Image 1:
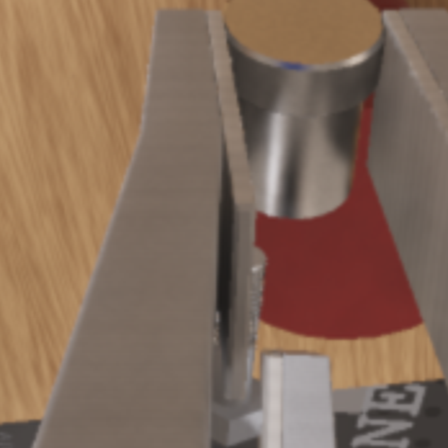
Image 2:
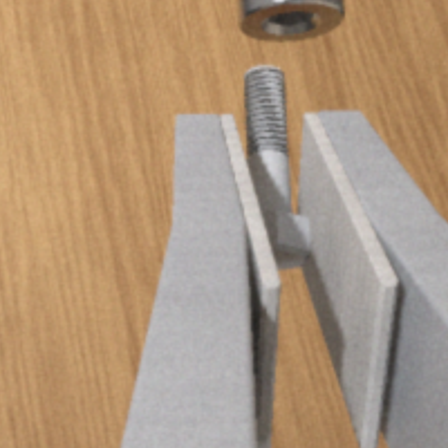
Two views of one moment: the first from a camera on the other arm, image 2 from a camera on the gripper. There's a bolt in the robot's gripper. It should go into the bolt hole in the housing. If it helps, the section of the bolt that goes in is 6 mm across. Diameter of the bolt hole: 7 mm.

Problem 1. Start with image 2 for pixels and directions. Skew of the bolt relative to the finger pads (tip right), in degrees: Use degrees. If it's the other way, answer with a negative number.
+3
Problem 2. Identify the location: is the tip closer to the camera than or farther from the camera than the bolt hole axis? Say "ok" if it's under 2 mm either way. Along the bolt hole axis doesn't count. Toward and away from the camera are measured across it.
Closer
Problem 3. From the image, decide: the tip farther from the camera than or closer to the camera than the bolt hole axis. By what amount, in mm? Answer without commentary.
6 mm closer
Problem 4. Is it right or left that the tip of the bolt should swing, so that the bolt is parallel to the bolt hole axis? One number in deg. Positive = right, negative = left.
-1
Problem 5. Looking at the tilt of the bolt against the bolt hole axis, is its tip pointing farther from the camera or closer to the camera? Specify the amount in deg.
10° farther
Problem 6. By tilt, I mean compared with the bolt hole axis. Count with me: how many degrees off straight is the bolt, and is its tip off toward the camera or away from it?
10 degrees, away from the camera.
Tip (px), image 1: [244, 255]
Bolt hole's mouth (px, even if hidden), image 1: [288, 176]
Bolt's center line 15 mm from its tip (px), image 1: [234, 346]
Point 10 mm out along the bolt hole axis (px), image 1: [283, 232]
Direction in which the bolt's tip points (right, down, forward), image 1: [0.05, -0.92, -0.40]
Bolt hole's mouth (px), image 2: [290, 23]
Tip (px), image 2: [264, 74]
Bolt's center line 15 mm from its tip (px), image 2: [268, 169]
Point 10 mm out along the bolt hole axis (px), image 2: [295, 85]
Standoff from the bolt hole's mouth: 10 mm
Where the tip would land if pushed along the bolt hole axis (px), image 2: [259, 12]
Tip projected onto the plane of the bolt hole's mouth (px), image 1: [247, 199]
